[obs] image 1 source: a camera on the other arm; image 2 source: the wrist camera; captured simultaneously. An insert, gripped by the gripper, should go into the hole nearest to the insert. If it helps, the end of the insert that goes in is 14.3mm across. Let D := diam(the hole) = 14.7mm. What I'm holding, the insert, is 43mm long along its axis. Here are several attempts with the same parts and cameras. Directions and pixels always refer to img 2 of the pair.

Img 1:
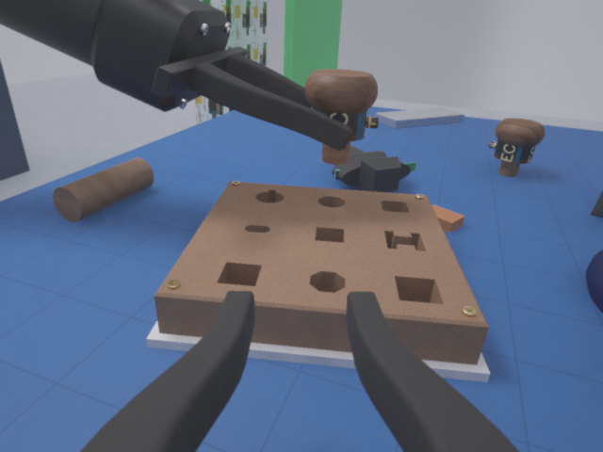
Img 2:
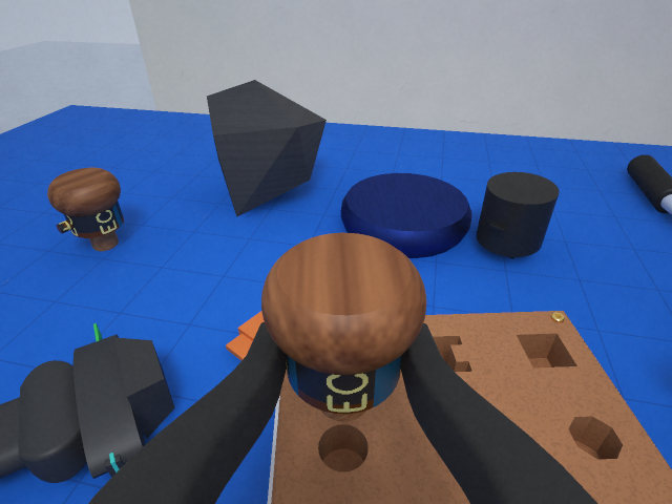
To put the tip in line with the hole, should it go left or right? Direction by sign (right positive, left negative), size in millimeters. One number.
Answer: 0
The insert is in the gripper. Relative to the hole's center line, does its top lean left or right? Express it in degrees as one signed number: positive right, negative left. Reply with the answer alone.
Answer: 0
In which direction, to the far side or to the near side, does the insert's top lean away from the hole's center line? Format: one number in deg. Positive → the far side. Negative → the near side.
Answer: 0
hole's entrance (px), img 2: (343, 447)

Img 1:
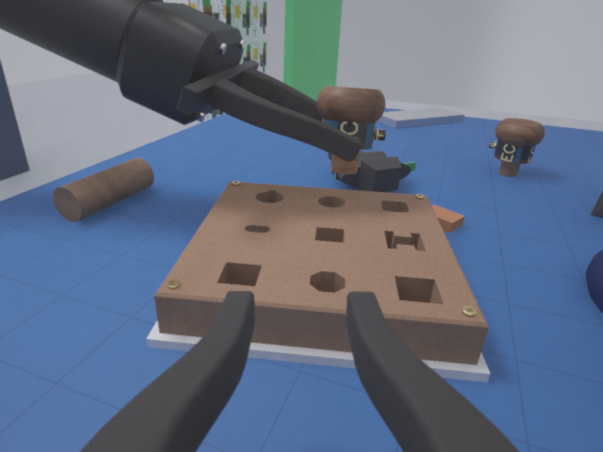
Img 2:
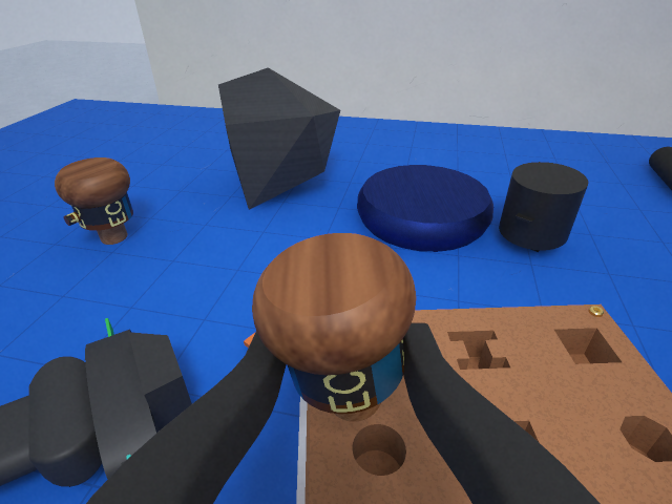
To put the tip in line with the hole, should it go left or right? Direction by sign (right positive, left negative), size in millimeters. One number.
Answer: 7
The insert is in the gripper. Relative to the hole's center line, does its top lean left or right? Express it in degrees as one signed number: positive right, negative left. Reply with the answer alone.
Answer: -9
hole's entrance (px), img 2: (379, 448)

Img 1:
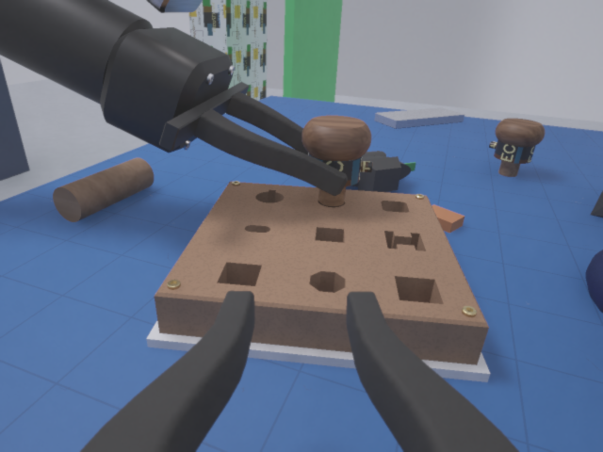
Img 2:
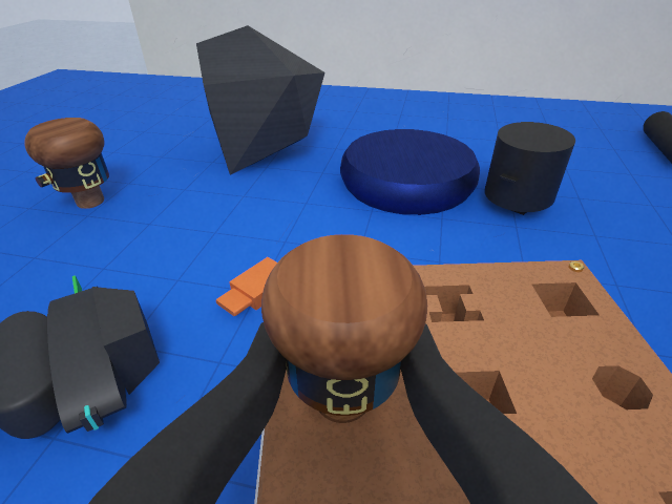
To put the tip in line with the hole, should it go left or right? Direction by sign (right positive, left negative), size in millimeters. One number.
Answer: 0
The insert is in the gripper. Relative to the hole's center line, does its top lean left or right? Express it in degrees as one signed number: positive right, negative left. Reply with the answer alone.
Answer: 0
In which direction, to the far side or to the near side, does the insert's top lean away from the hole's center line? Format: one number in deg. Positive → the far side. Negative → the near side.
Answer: 0
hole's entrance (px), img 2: (342, 397)
